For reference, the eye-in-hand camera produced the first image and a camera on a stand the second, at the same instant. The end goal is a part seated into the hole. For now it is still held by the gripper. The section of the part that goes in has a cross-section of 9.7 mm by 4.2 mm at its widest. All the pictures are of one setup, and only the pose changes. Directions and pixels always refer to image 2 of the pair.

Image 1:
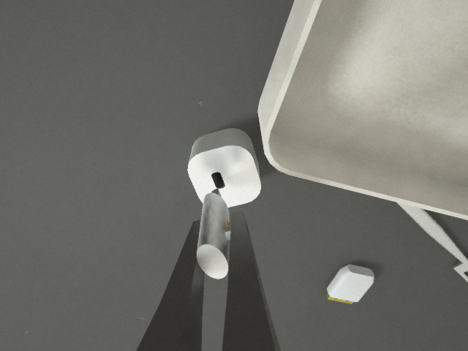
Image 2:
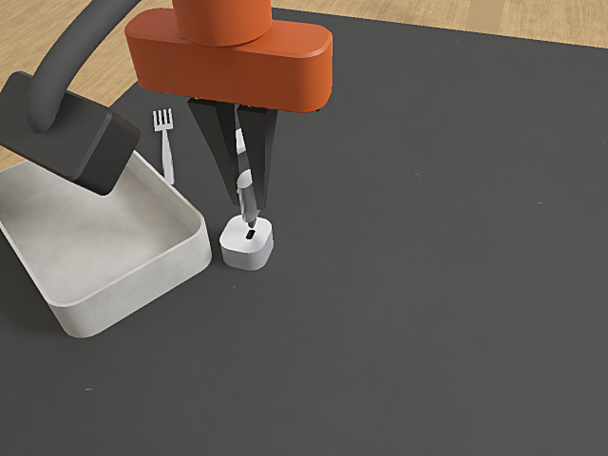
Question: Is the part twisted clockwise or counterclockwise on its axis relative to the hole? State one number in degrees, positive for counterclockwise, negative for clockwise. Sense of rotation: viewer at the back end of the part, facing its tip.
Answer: 0
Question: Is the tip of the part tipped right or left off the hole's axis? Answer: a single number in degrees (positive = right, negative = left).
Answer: 0

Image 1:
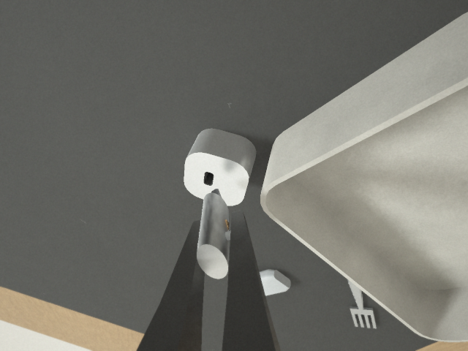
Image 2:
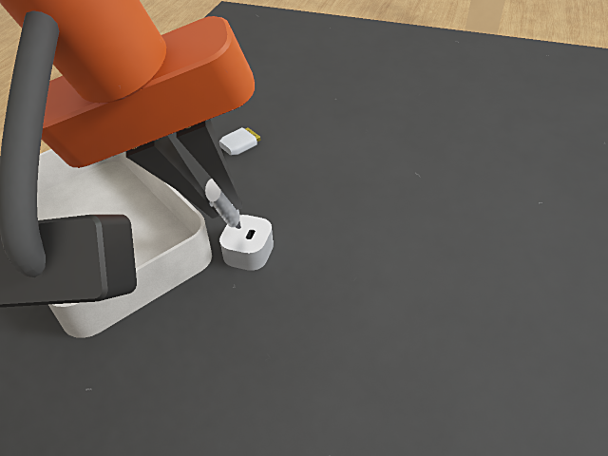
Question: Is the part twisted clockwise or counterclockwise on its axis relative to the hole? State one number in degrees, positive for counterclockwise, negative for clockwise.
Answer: 27
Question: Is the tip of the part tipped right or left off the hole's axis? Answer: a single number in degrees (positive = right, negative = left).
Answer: 17

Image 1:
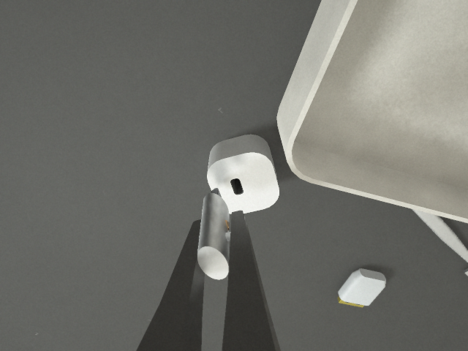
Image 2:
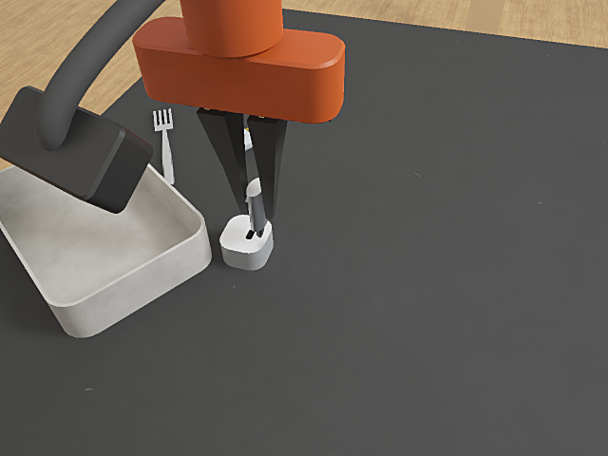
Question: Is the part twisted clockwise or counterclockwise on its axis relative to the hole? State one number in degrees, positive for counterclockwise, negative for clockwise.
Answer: 0
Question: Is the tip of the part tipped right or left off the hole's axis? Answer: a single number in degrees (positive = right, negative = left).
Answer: -1
